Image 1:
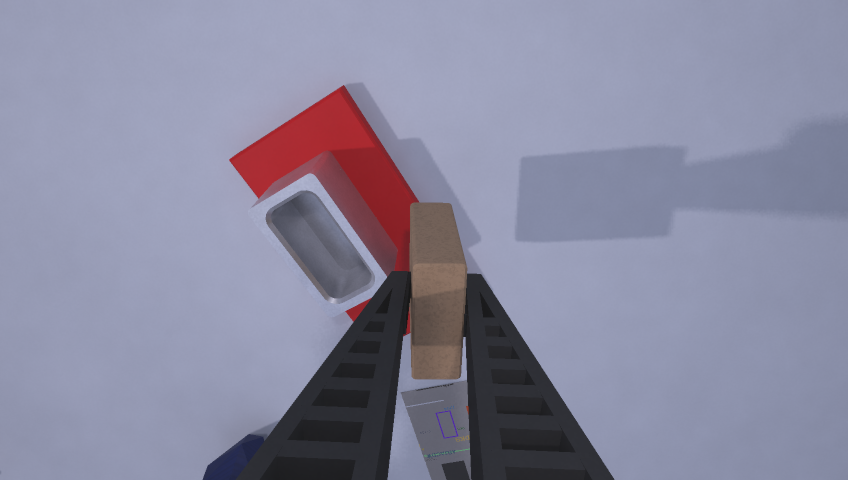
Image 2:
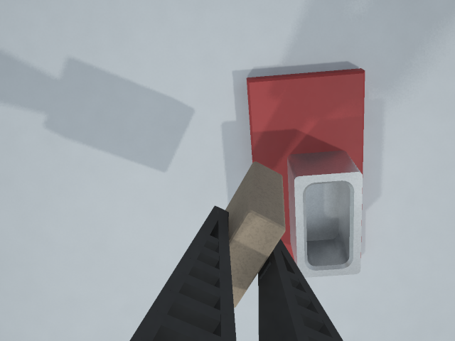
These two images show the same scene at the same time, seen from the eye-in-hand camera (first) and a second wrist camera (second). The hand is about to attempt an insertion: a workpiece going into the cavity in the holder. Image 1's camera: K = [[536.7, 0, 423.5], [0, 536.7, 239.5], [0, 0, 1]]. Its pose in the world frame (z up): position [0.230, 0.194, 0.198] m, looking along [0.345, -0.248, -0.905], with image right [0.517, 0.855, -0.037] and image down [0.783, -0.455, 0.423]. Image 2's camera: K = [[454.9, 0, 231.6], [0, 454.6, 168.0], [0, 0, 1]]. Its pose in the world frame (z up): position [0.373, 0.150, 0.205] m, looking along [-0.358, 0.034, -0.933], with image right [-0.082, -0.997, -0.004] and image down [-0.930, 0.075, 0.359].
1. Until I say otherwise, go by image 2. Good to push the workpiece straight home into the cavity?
Not yet. Swing the workpiece's rear end 4 deg to the right, pivoting on its leading end. Turn it 32 deg anticlockwise, as seen from its rear end. Shift the workpiece 29.5 mm to the right and 22.4 mm away from the viewer. Then slide it straight in.
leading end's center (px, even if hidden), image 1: (429, 251)
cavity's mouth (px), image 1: (321, 249)
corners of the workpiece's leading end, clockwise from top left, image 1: (412, 203), (449, 203), (446, 295), (410, 295)
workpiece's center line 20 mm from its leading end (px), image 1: (433, 280)
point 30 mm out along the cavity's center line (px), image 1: (299, 295)
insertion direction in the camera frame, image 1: [0.04, -0.42, 0.91]
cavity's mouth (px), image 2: (328, 227)
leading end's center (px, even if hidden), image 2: (248, 202)
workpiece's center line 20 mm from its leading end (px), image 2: (245, 225)
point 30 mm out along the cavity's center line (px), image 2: (344, 267)
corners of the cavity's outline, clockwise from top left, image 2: (305, 186), (351, 182), (350, 265), (308, 268)
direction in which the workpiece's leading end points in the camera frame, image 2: [0.08, -0.35, 0.93]
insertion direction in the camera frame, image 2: [0.00, -0.36, 0.93]
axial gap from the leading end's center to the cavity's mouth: 5.4 mm
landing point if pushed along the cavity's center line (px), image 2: (247, 197)
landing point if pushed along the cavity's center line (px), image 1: (430, 244)
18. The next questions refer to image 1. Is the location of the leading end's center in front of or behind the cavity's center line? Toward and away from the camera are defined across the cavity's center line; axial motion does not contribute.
in front
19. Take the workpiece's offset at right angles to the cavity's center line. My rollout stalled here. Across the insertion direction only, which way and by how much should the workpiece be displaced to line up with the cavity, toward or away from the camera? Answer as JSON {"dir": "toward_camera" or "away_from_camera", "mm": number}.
{"dir": "away_from_camera", "mm": 12.8}
